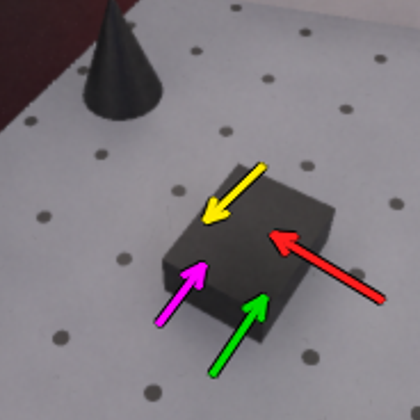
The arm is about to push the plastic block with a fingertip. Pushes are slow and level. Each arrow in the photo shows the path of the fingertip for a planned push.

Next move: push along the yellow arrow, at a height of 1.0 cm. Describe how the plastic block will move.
It slides, and turns counterclockwise by about 30° (seen from above).
